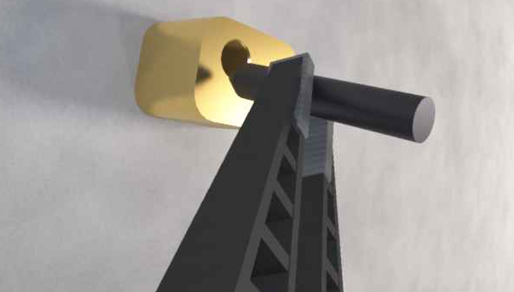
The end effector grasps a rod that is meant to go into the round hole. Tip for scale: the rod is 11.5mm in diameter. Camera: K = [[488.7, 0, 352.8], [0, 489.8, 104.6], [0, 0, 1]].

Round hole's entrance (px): [236, 59]
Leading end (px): [232, 77]
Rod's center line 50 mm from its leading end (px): [358, 105]
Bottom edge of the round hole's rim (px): [237, 78]
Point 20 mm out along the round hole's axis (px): [282, 58]
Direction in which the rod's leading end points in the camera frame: [-0.81, -0.18, 0.56]
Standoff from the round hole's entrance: 4 mm
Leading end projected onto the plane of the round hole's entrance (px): [223, 77]

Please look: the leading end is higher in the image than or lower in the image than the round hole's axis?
Lower

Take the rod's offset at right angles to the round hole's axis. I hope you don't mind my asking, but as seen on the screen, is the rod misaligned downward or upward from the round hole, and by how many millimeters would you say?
Downward, 6 mm

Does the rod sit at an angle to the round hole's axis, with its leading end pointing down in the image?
No

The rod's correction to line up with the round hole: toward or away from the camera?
Away

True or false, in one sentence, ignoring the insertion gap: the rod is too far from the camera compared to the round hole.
False, it is not too far from the camera.

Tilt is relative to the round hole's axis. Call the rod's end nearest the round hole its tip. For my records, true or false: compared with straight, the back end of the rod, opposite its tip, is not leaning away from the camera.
True

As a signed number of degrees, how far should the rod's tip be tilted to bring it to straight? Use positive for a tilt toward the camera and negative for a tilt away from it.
+3.5°
